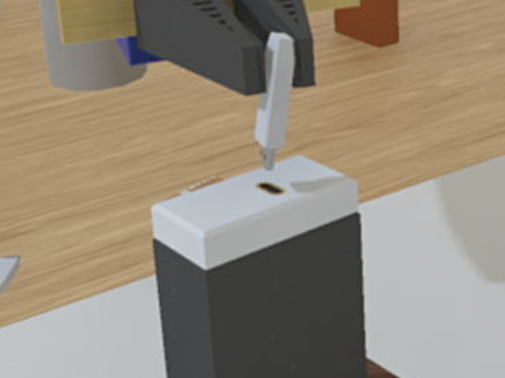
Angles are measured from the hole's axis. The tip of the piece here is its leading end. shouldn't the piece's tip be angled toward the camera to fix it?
no
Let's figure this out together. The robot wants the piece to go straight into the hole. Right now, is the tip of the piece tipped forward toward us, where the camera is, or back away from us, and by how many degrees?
Forward toward us, 6 degrees.
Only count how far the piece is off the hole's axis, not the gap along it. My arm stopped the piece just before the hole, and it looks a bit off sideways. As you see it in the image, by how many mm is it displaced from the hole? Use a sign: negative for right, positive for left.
+0.8 mm
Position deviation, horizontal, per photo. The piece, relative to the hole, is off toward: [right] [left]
Left
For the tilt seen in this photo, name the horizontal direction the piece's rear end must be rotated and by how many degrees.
Left, 10°
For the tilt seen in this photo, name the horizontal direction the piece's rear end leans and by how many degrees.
Right, 10°
